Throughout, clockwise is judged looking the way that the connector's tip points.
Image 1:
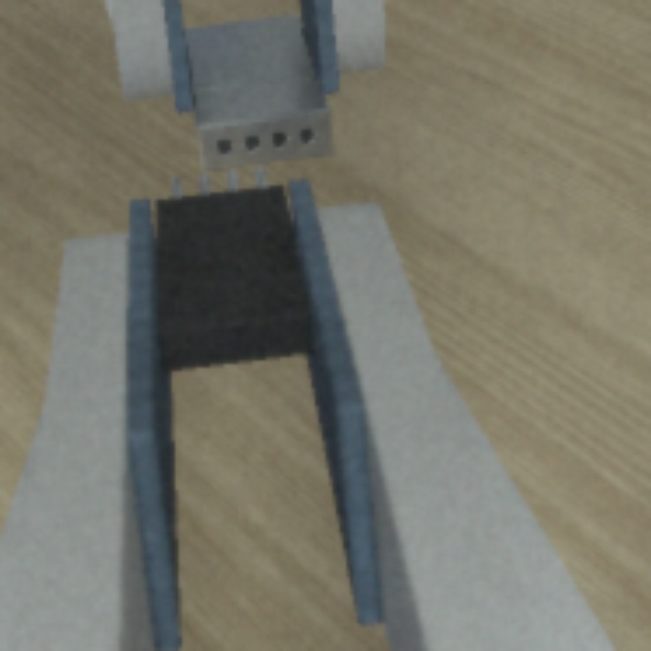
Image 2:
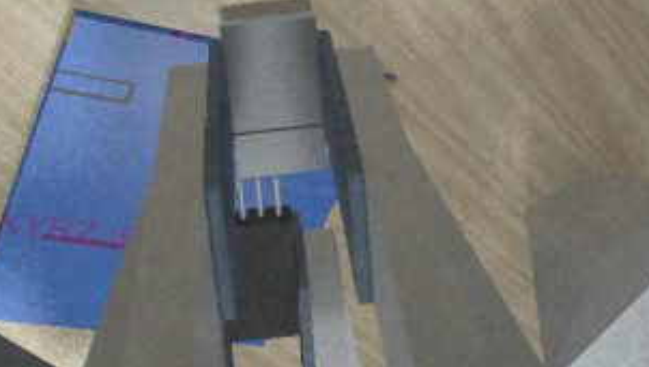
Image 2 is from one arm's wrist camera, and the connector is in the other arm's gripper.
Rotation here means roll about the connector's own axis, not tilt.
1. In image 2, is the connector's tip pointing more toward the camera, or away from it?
Toward
